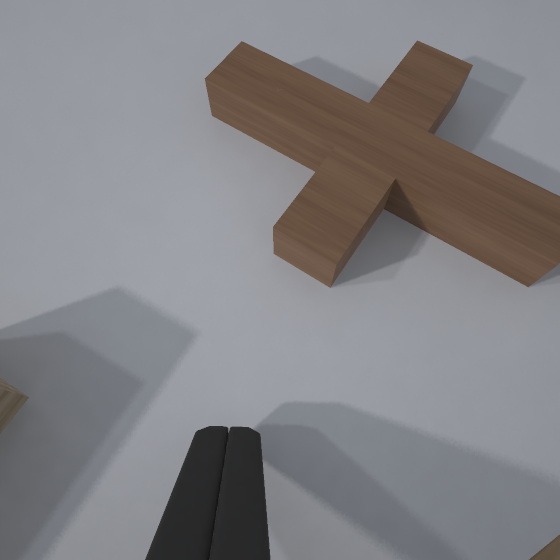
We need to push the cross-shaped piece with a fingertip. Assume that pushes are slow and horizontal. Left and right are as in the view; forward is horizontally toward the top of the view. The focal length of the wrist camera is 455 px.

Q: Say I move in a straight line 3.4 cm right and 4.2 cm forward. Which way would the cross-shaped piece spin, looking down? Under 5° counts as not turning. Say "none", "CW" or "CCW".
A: none

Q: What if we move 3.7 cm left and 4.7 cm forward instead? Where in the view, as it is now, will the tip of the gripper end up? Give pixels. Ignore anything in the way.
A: (80, 223)

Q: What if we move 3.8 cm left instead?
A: (28, 437)
